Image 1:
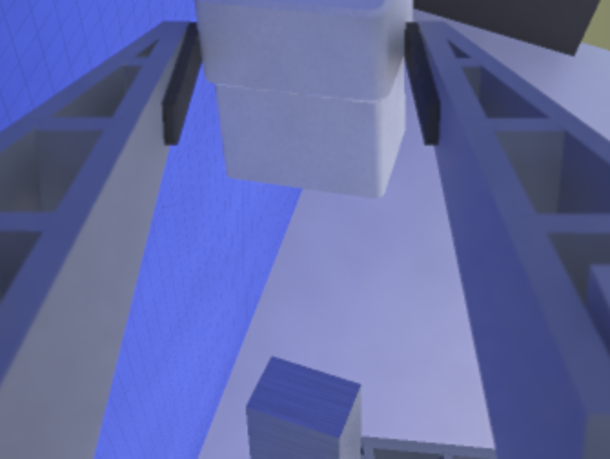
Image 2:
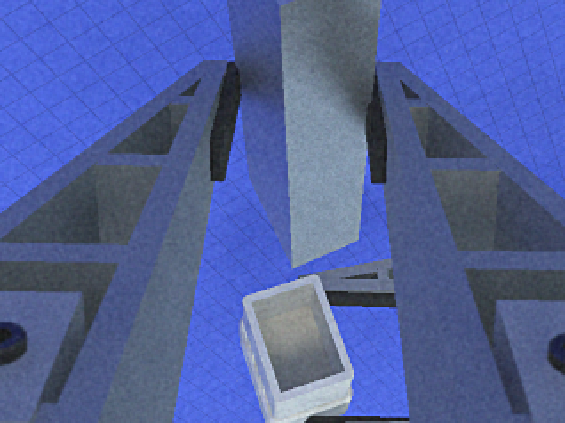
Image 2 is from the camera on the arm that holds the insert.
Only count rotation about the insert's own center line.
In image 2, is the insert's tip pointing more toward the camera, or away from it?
Away
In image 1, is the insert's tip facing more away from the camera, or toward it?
Toward
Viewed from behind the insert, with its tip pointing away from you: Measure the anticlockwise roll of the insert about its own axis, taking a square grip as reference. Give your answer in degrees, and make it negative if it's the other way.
26
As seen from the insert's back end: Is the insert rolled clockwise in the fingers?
No
